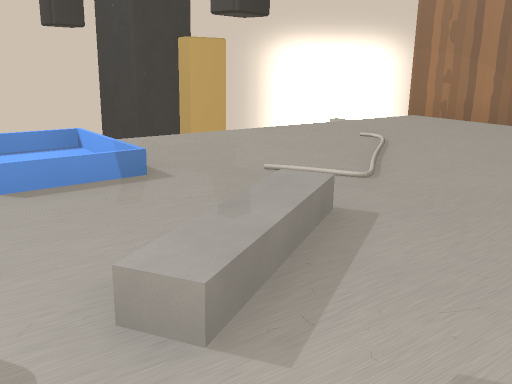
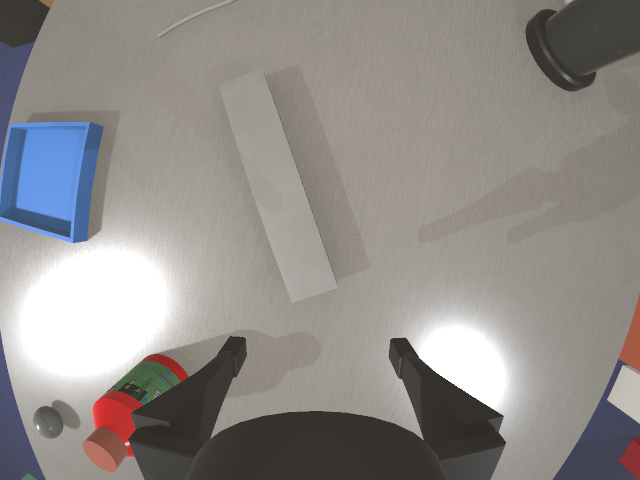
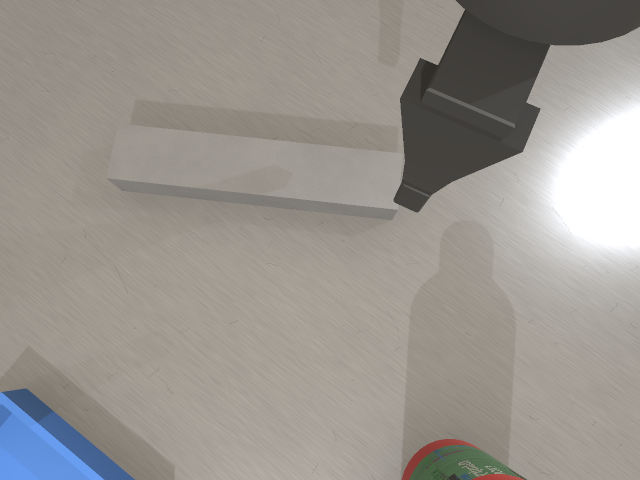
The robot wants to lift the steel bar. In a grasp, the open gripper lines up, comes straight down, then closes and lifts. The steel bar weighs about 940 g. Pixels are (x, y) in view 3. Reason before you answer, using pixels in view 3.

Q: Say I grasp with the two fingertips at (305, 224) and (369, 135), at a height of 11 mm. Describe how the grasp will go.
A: Way in: clear.
The fingers overlap it by 11 mm from their tips.
Width at the pads: 43 mm
Once gripped, the pads press on it about 30° from head-on.
Weight: about 940 g
Center of mass: (257, 172), 47 mm horizontally from the middle of where it's gripped
That's more twist than the pads can resist.
Answer: It swings in the fingers, since they grip too far from its center of mass.
